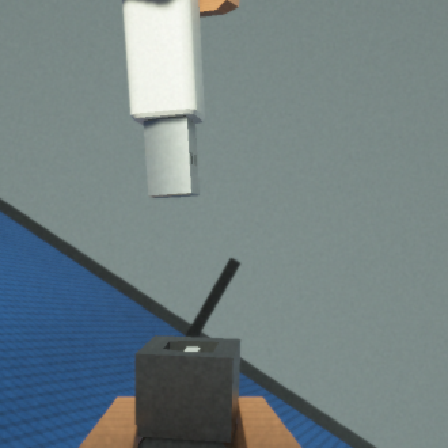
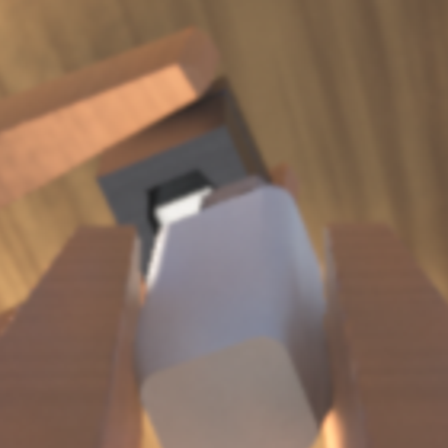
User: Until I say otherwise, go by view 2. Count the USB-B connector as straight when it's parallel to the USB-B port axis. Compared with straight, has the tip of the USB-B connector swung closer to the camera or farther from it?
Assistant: farther
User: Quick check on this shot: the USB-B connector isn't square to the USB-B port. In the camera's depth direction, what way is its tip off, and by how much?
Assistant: Away from the camera, 4°
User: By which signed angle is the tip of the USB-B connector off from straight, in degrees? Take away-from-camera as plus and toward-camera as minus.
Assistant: +4°
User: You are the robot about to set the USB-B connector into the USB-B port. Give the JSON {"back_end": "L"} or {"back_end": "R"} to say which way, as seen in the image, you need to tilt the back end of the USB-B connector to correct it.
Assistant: {"back_end": "R"}
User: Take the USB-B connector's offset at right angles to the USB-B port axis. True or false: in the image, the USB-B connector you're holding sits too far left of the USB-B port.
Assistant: False
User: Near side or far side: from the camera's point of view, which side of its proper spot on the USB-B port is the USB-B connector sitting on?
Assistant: Near side
